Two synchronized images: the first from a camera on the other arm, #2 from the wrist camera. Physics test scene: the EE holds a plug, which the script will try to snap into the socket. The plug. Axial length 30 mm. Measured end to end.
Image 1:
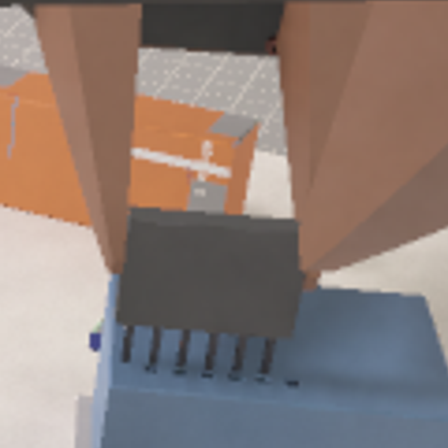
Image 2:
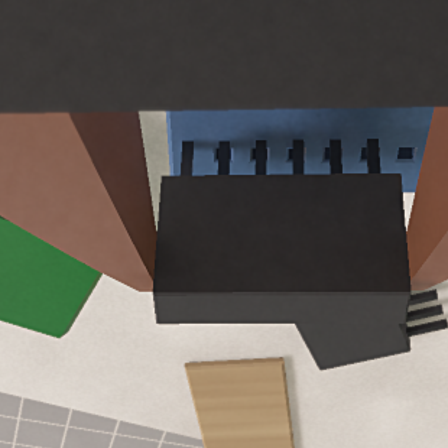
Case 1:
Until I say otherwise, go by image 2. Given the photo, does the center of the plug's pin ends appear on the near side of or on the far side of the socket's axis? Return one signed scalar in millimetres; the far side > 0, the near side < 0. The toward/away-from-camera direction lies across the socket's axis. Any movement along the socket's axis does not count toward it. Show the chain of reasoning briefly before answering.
Image 2: leading end at (279, 144), socket at (314, 155)
Image 1: leading end at (194, 366), socket at (221, 375)
Let g be the gap along the axis, d the offset away from image 2's camera, and s the offset to the right in image 2
s ≈ -4.8 mm
In image 2 it looks -1.8 mm out along the axis: 0.68 g + 0.73 d + 0.02 s = -1.8
In image 1 it looks 0.8 mm out along the axis: 0.88 g - 0.47 d + 0.09 s = 0.8
Solving: g = 0.1 mm, d = -2.4 mm
So: -2.4
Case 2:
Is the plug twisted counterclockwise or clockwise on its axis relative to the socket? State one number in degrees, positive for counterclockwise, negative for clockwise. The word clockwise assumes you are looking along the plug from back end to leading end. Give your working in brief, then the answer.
Across its leading end, its midline runs from (182, 145) to (377, 142)
Matched to the socket, that would run from (182, 144) to (377, 143)
So it's rolled about 1° counterclockwise
So: +1
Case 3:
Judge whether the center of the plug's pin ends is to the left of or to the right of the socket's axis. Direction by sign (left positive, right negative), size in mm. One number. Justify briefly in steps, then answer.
Leading end at (279, 144), socket at (314, 155)
Gap along the axis ≈ 0.2 mm
Pushed straight in, it lands at (279, 143)
Its miss has a component of 34.4 px left
Scale that way ≈ 7.23 px/mm
Offset = 34.4 / 7.23 = 4.8 mm
So: +4.8
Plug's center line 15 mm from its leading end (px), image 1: (207, 294)
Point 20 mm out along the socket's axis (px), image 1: (240, 277)
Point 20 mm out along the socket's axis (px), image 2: (317, 262)
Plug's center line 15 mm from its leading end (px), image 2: (279, 223)
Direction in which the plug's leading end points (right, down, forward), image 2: [0.05, -0.85, 0.53]
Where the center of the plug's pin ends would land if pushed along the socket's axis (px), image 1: (194, 367)
